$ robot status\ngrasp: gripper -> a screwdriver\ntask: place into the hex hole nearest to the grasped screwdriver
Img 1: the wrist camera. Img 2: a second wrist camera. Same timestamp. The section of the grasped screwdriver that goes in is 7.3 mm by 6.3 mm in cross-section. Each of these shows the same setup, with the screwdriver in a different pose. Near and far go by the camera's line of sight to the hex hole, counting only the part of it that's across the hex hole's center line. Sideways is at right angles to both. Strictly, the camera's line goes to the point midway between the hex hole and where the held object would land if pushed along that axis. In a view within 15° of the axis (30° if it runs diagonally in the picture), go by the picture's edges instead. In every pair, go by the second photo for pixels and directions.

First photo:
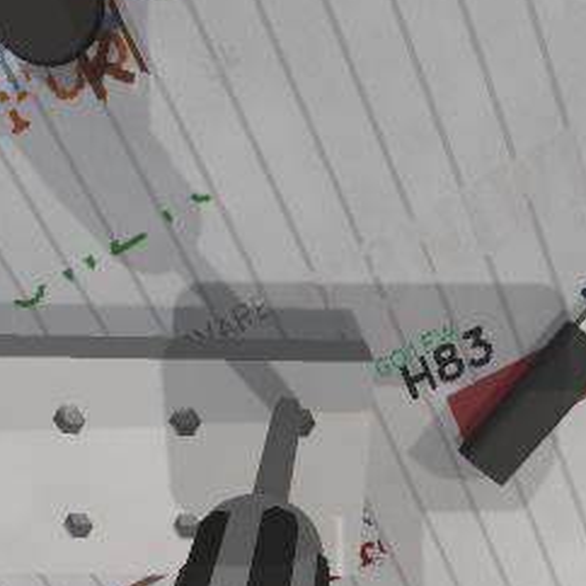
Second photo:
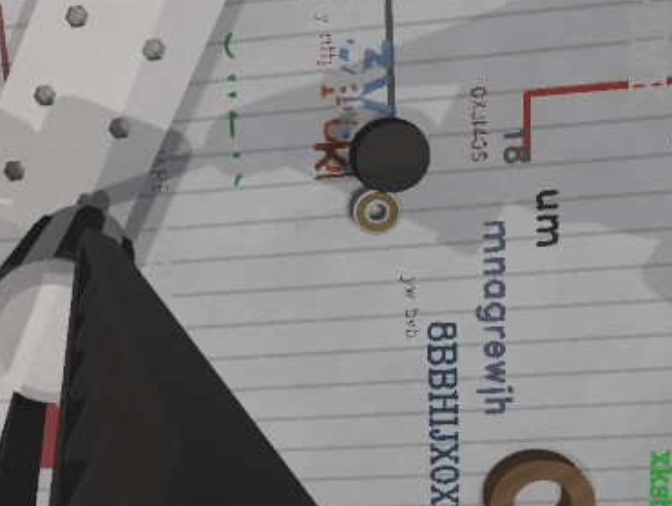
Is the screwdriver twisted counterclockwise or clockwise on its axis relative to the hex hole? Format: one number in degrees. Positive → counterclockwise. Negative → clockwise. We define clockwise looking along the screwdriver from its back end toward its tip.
-0.1
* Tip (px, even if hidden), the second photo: (100, 199)
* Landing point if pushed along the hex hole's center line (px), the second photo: (100, 199)

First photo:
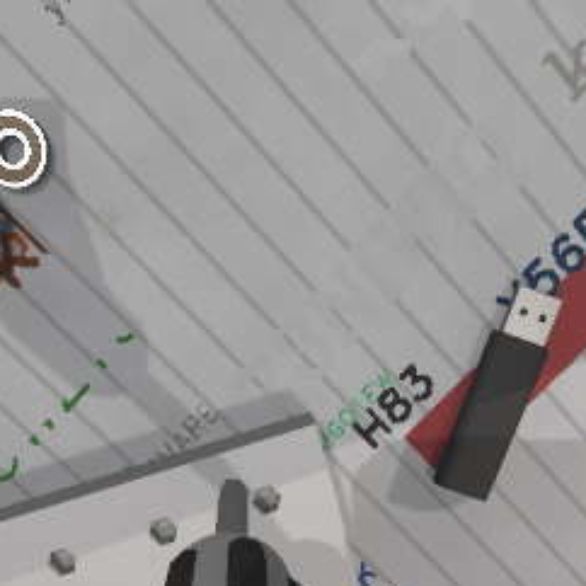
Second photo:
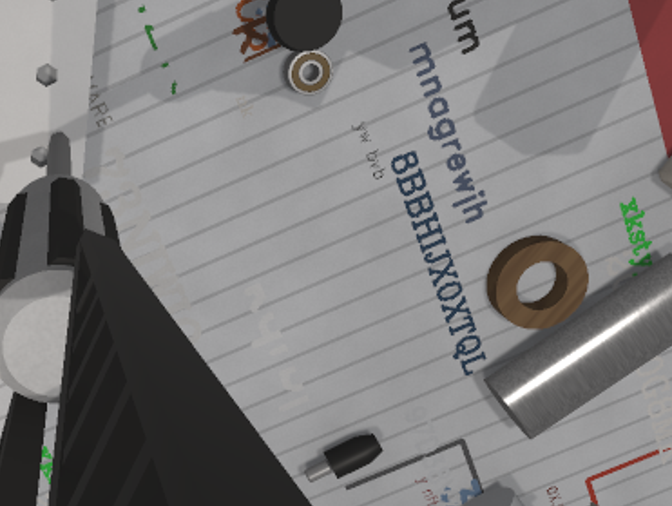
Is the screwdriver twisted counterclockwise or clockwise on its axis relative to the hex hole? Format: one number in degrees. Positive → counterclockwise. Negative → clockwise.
-11.2
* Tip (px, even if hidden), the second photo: (59, 141)
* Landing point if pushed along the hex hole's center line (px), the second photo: (59, 138)

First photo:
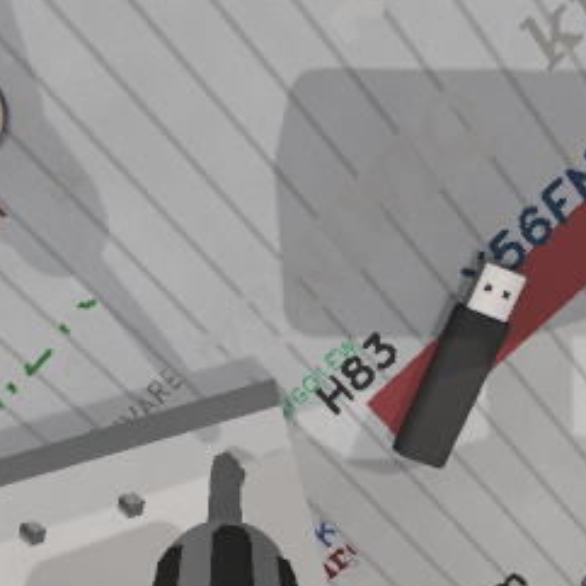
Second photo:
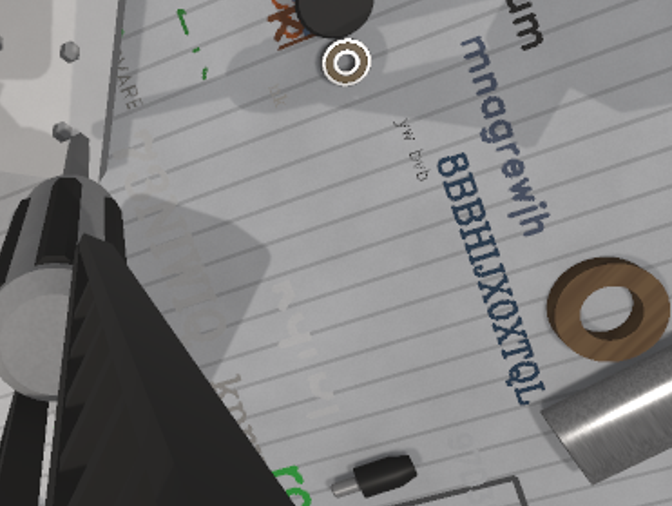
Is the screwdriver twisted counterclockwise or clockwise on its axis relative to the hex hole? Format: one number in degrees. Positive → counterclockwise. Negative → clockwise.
-0.6
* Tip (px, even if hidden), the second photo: (79, 142)
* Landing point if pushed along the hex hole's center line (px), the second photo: (86, 135)

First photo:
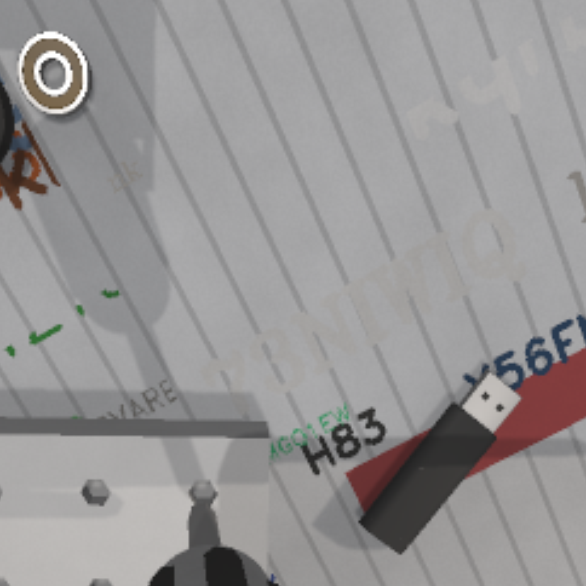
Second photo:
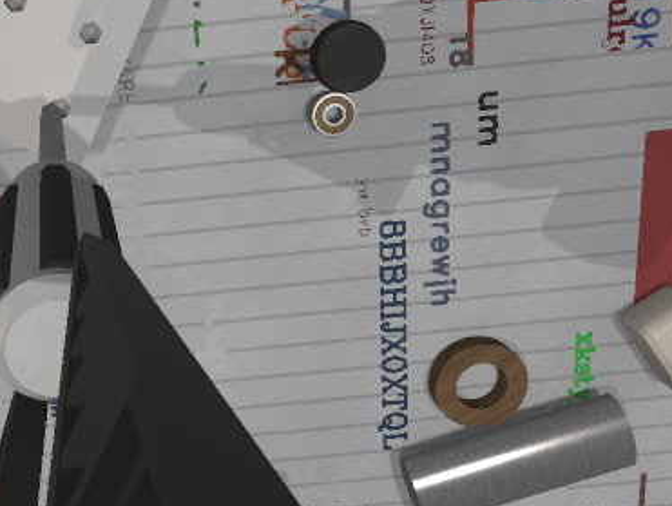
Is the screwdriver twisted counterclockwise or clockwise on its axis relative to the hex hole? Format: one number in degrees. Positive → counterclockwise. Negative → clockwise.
+13.8
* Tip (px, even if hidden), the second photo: (50, 112)
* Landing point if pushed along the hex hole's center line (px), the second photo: (53, 106)
